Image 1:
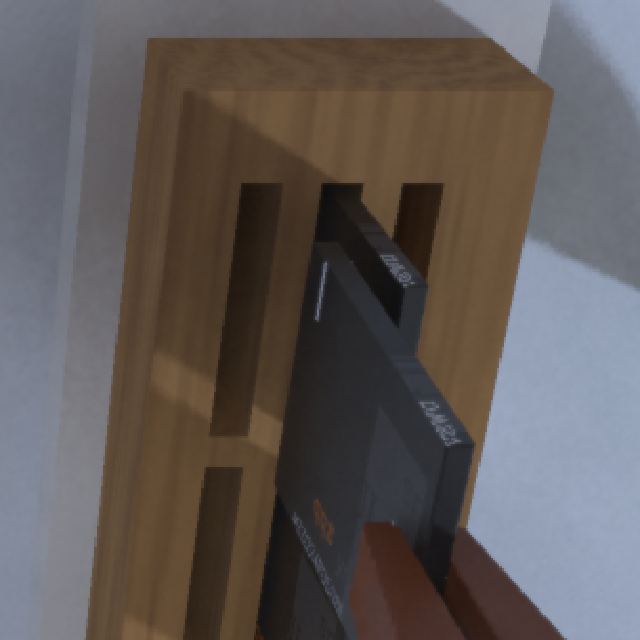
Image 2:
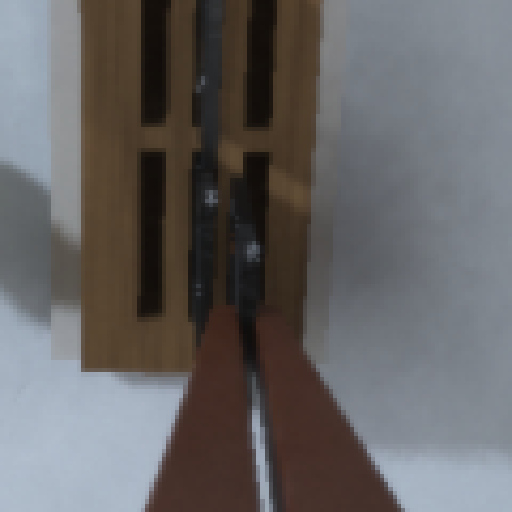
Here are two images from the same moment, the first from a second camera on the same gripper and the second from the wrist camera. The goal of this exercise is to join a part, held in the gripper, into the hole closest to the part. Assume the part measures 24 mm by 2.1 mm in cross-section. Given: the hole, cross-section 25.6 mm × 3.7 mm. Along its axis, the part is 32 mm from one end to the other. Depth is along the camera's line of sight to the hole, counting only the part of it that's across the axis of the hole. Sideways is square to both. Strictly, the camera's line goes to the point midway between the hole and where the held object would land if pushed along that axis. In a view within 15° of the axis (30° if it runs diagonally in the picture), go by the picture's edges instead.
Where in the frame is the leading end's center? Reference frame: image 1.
(303, 365)

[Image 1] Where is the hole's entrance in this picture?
(245, 313)

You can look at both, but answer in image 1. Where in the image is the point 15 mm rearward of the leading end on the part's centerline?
(357, 459)

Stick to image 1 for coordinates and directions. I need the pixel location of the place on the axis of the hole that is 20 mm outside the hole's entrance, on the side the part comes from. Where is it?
(309, 423)

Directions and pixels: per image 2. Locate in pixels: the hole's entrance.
(253, 238)

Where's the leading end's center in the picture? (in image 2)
(235, 259)

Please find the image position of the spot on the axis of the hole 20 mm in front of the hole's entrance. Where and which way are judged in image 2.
(260, 296)

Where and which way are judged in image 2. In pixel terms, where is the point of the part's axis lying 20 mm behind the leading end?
(241, 316)

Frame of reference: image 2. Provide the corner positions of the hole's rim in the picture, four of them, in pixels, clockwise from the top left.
(243, 152), (270, 152), (262, 321), (236, 321)

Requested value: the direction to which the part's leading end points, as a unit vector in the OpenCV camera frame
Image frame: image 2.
[-0.01, -0.38, 0.92]

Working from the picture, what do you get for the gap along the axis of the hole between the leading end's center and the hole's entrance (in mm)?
9.0 mm

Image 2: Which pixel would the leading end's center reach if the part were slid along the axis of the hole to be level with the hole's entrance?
(232, 234)

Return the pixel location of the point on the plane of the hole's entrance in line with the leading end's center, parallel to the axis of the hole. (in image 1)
(275, 319)

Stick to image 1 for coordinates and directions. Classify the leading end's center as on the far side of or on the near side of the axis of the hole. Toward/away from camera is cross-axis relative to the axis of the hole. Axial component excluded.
Far side

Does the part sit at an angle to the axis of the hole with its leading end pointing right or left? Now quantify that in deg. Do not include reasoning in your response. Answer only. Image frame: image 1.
Right, 0.9°

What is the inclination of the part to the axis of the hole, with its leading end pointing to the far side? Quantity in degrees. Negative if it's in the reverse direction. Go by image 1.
-1.4

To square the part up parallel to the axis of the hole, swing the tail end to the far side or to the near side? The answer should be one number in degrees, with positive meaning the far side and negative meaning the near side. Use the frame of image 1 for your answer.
-1.4
